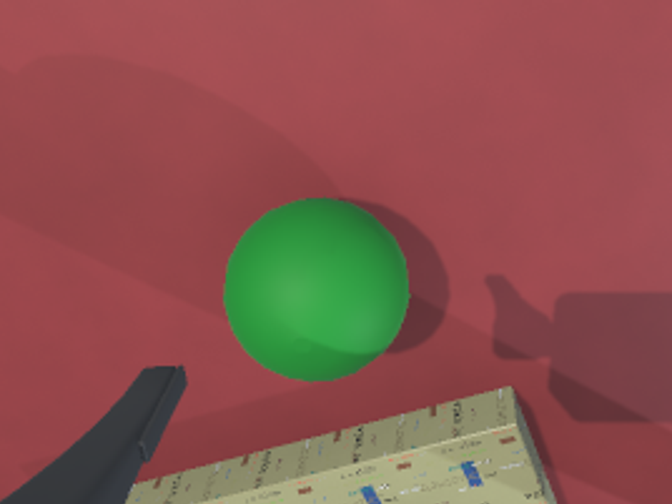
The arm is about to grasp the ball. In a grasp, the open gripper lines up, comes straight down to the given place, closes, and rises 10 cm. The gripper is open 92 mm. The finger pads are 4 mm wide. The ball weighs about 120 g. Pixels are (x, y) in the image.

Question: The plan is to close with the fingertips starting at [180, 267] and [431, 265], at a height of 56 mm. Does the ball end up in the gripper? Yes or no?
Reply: No
